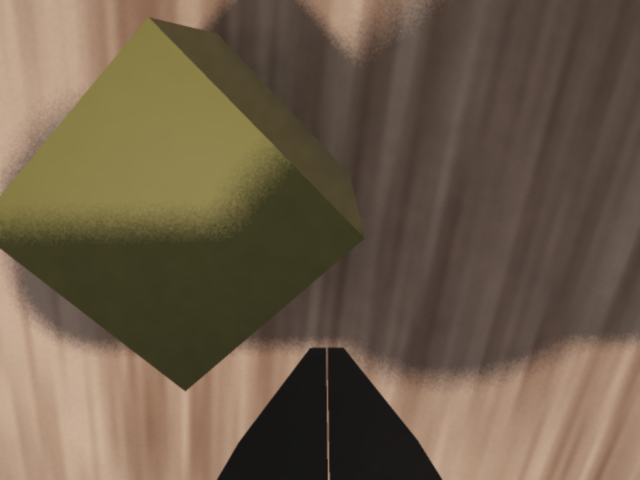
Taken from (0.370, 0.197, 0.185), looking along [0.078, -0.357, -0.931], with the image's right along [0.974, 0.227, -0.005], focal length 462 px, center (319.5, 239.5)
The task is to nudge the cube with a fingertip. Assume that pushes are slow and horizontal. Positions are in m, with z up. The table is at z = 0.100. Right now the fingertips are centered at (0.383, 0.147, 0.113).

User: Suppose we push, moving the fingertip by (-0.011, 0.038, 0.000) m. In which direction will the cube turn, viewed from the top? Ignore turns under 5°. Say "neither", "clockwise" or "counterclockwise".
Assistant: counterclockwise

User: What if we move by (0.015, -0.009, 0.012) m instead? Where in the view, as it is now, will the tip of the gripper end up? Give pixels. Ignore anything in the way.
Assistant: (400, 460)

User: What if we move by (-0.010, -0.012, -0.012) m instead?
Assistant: (268, 359)
